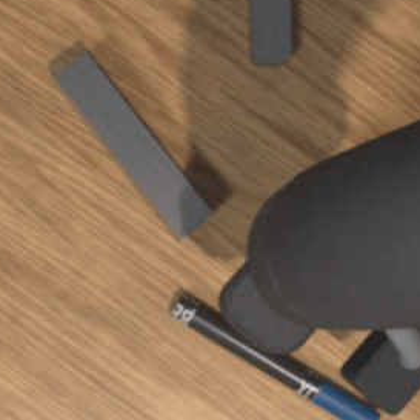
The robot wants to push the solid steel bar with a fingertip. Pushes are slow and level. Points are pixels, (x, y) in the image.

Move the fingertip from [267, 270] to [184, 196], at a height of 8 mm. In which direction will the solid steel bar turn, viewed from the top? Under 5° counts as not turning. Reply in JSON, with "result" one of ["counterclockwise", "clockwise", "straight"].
{"result": "straight"}
